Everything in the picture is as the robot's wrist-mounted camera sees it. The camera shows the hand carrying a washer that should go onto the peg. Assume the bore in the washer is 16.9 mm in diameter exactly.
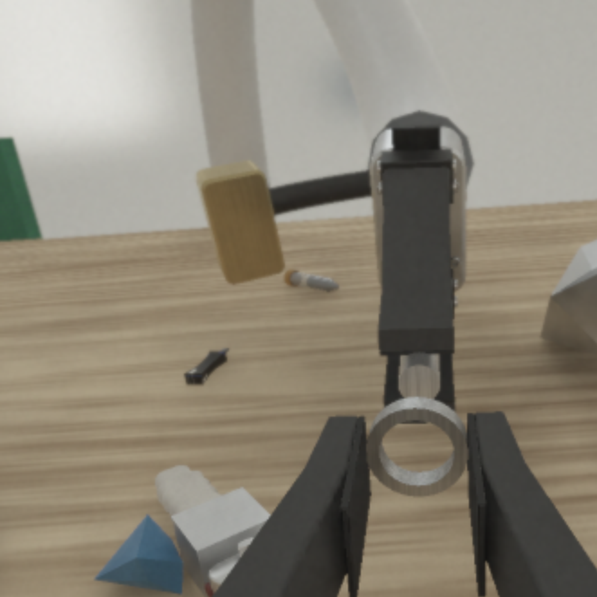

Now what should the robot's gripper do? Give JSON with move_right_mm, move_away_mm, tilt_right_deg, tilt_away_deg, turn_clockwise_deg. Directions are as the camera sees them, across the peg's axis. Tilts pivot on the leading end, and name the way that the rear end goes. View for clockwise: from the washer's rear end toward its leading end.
{"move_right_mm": -0.2, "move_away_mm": -1.8, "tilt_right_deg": 3, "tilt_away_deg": -1, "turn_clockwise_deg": 0}
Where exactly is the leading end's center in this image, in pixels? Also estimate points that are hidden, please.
x=418, y=441
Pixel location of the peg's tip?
x=419, y=384
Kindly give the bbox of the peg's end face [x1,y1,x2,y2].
[398, 365, 439, 403]
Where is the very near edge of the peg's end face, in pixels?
x=419, y=365
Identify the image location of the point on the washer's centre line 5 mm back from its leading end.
x=416, y=452
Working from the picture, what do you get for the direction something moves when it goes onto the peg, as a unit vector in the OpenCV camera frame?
[0.00, -0.40, 0.92]
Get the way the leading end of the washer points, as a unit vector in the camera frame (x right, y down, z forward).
[0.05, -0.40, 0.91]
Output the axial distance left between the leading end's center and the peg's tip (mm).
27.7 mm
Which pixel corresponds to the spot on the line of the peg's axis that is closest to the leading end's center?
x=417, y=434
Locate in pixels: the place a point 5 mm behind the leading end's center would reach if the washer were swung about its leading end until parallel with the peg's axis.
x=418, y=452
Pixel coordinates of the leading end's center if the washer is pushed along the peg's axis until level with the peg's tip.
x=419, y=390
